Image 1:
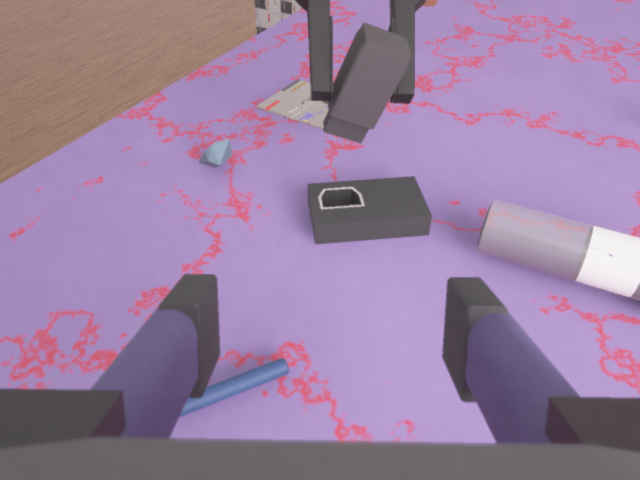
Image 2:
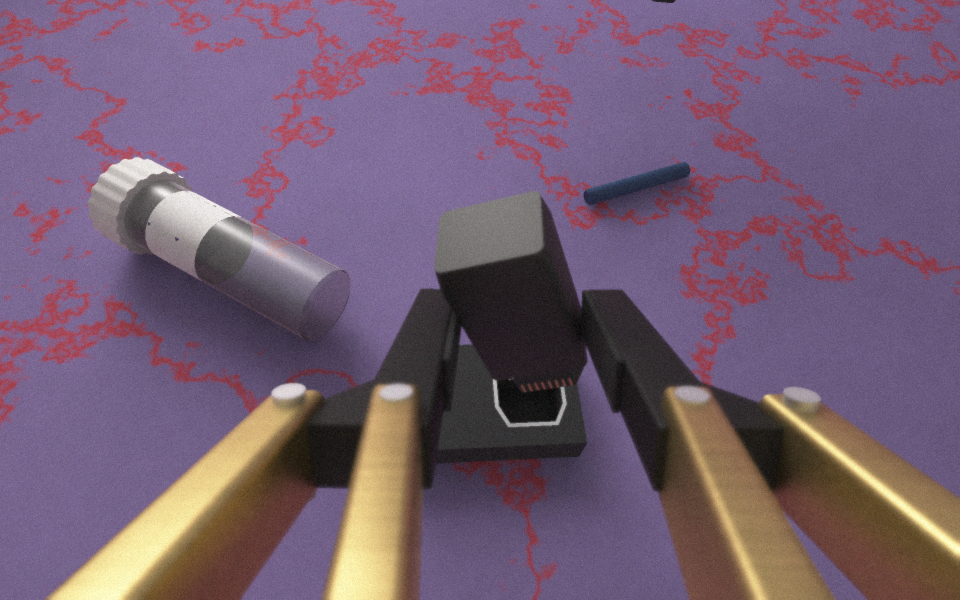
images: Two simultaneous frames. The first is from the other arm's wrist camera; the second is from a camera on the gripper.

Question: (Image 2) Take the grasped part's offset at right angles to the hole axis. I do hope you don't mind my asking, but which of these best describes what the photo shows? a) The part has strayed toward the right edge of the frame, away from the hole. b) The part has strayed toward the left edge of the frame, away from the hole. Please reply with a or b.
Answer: a

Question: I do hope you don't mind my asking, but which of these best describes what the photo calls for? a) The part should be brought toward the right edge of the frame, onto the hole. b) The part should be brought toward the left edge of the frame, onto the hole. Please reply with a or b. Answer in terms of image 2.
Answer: b

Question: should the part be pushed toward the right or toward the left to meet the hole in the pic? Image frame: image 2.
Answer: toward the left

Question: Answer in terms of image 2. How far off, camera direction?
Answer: 6.4 mm too close to the camera.

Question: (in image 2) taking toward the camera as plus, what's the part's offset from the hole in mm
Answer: +6.4 mm

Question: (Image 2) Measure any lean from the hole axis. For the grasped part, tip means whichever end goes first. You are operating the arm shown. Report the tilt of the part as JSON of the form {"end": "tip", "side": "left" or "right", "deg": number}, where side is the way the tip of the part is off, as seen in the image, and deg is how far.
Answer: {"end": "tip", "side": "right", "deg": 22}

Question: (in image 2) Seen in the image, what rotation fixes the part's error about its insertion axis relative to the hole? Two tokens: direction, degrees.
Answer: anticlockwise 4
